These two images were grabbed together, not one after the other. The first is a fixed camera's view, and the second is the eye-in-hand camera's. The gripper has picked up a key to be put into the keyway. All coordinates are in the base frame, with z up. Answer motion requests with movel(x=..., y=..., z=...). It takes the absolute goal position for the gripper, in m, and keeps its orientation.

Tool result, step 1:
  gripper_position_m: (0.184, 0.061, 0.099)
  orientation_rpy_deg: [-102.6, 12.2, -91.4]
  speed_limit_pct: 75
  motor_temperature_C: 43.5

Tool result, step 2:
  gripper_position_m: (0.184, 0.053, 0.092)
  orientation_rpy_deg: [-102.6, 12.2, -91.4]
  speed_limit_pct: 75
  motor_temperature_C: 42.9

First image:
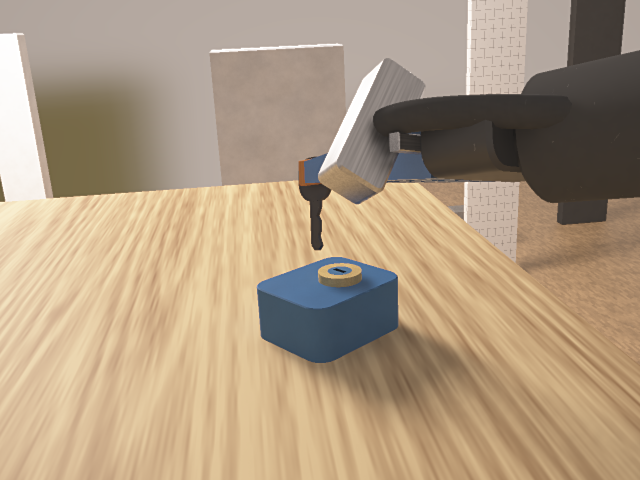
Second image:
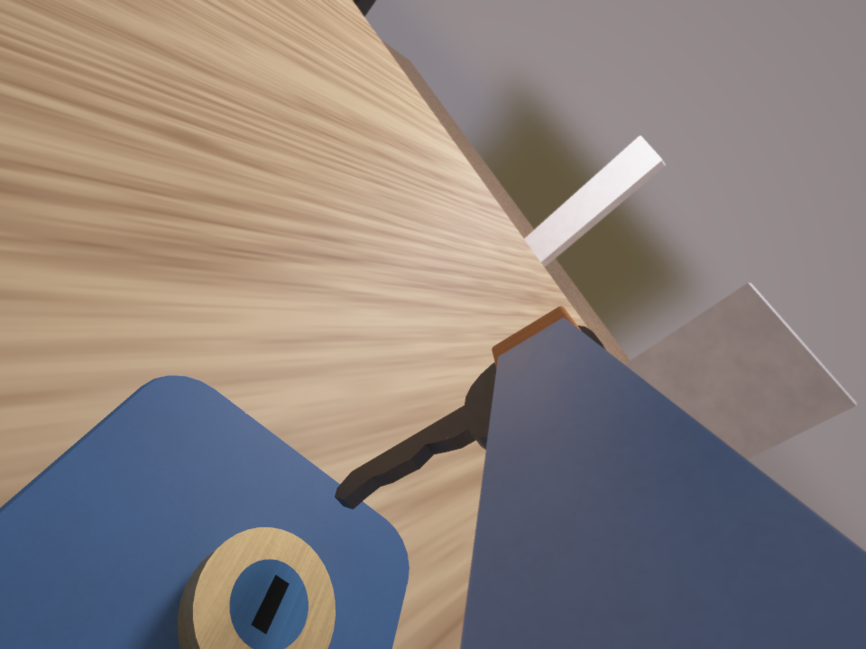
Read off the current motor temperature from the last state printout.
42.9 C
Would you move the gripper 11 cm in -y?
movel(x=0.184, y=-0.057, z=0.092)
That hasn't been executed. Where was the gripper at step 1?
(0.184, 0.061, 0.099)
